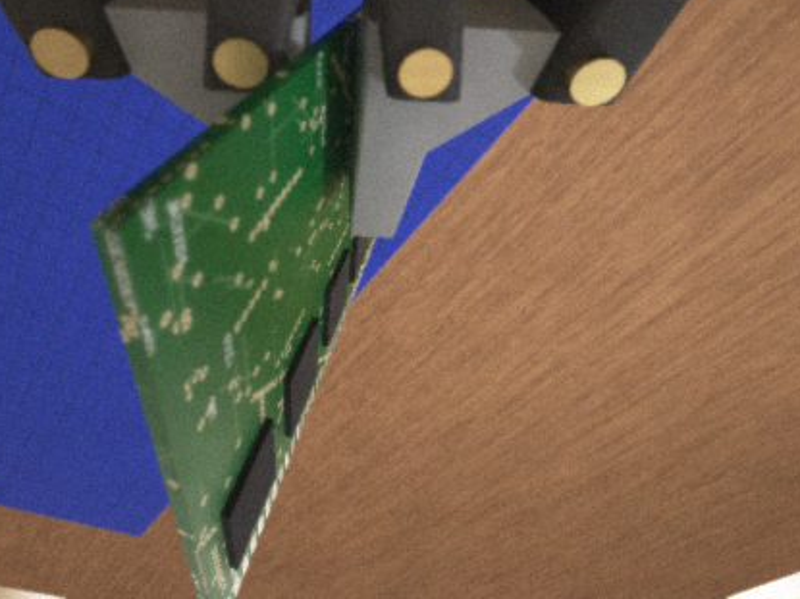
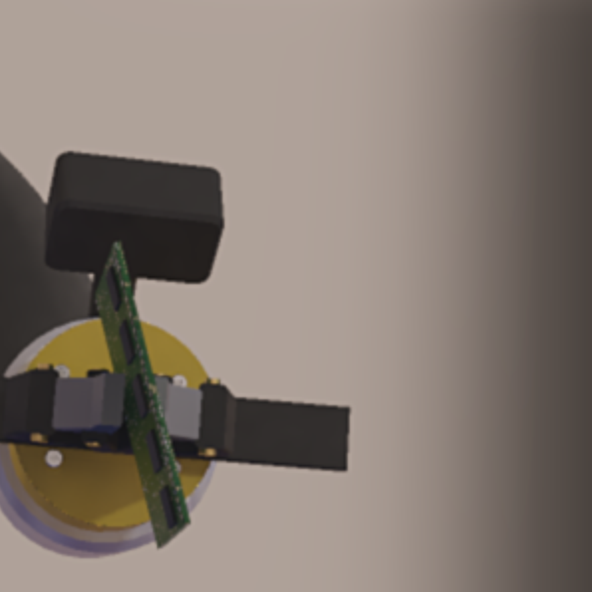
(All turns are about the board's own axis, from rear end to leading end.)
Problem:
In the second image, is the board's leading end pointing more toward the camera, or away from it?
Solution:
toward

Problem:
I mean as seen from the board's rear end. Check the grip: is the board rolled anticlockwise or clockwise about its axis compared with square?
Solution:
clockwise

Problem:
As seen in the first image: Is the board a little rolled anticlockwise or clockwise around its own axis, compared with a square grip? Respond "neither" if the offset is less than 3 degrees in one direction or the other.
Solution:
clockwise

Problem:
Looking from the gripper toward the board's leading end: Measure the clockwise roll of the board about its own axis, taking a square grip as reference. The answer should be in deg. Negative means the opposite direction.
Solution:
18
